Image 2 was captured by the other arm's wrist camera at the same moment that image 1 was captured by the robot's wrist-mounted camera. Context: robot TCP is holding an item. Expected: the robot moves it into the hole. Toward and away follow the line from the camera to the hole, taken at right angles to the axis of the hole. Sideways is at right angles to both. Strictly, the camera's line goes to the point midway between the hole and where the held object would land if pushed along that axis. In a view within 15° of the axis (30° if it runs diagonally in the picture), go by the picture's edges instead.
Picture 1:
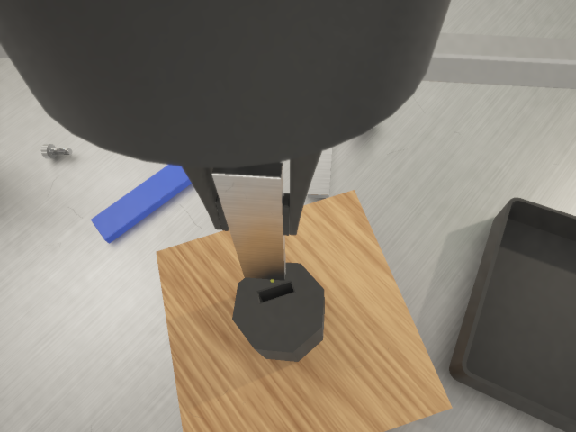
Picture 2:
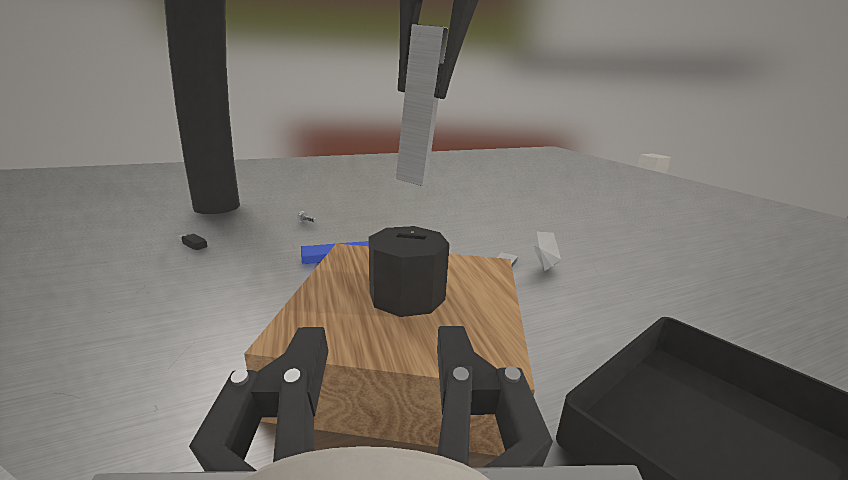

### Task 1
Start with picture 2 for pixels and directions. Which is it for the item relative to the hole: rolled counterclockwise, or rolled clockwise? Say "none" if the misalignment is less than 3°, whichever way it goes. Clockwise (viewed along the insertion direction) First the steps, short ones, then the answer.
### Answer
Across its lower end, its midline runs from [398, 178] to [424, 185]
Matched to the hole, that would run from [396, 179] to [426, 184]
So it's rolled about 21° clockwise
Final answer: Clockwise
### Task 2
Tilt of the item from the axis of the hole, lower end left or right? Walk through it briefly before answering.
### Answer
Lower end at [411, 181]
50 mm back along its center line: [421, 92]
If it were straight, that would be at [413, 92]
The difference has a component of 8.2 px right
At about 1.84 px/mm, that's 8.2 / 1.84 = 4.5 mm
Its top leans asin(4.5 / 50) = 5° that way, so its lower end points left
Final answer: Left
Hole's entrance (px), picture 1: [275, 291]
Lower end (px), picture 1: [265, 273]
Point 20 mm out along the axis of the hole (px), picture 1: [270, 280]
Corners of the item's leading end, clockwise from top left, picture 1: [246, 266], [285, 269], [284, 280], [244, 277]
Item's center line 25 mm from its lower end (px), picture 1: [261, 251]
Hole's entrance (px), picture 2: [410, 236]
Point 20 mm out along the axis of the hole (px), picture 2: [411, 206]
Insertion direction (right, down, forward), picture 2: [-0.04, 0.92, 0.40]
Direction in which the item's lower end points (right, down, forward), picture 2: [-0.12, 0.90, 0.41]
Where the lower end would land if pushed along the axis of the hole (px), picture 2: [409, 236]
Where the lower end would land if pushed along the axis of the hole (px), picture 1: [274, 294]
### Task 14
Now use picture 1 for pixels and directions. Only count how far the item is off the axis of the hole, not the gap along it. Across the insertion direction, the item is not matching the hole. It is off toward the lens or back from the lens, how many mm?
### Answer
Toward the lens, 1.2 mm.
